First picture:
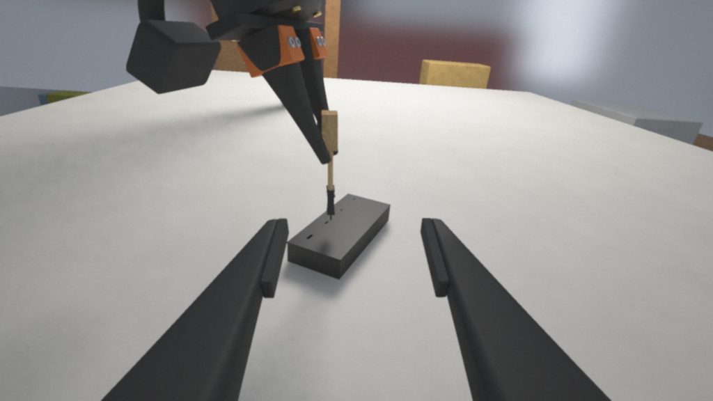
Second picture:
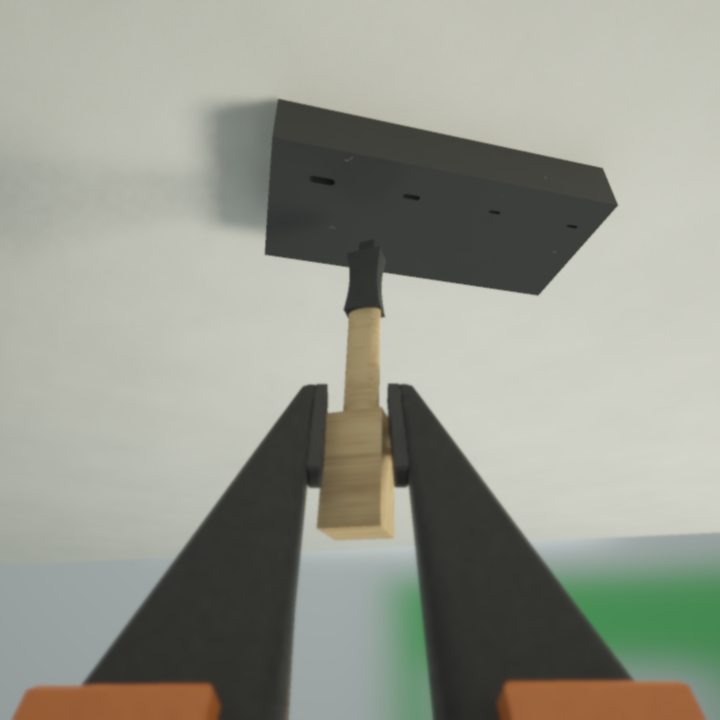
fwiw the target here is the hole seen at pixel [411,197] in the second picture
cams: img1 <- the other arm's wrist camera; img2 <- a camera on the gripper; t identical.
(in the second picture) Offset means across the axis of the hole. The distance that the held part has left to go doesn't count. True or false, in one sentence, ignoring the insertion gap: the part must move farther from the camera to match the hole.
False, it must not move farther from the camera.

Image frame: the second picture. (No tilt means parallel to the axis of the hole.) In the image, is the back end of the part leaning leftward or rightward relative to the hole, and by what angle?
Leftward, 1.9°

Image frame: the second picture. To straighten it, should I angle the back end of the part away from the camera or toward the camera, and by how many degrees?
Away from the camera, 2.5 degrees

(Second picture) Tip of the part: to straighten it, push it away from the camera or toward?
Toward

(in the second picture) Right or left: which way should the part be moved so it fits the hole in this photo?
right

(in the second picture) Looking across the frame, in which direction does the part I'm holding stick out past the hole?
To the left.

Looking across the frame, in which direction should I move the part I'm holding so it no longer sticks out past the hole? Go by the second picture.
To the right.

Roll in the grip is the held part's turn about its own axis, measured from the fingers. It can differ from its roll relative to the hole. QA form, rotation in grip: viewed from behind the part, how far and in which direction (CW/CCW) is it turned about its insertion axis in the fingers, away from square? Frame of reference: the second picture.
17.8° CCW

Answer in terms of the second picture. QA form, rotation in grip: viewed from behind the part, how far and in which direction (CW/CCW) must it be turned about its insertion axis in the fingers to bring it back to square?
17.8° CW

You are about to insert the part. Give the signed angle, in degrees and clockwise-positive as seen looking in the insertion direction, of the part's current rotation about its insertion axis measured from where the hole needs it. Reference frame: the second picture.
-30.3°

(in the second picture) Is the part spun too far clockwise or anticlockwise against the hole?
anticlockwise
